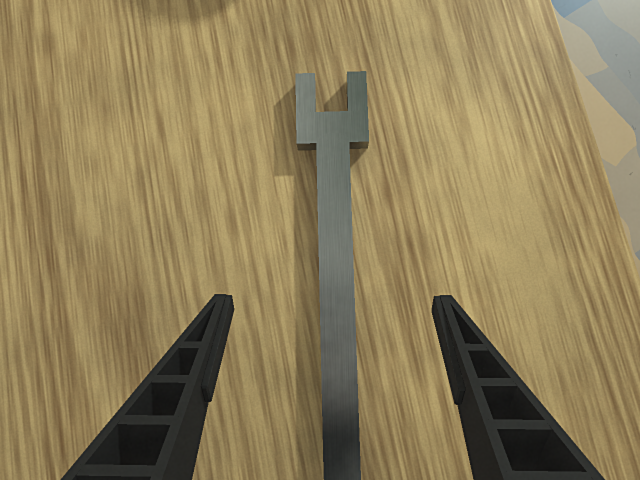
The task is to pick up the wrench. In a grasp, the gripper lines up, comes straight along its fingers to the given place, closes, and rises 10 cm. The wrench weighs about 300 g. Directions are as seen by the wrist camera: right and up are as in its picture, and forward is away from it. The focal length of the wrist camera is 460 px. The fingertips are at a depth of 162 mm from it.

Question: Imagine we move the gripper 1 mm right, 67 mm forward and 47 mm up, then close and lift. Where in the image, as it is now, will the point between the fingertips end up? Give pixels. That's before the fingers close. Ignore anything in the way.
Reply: [330, 188]

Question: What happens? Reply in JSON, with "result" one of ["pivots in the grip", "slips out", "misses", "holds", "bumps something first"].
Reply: {"result": "slips out"}

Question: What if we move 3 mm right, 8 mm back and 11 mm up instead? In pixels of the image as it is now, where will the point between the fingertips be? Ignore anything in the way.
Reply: [342, 271]

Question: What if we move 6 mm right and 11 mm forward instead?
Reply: [347, 297]

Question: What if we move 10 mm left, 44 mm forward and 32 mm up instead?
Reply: [306, 218]

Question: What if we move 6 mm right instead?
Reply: [350, 302]

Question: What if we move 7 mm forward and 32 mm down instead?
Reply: [331, 387]

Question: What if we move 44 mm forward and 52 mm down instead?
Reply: [329, 405]

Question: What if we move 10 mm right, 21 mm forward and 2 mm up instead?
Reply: [354, 290]
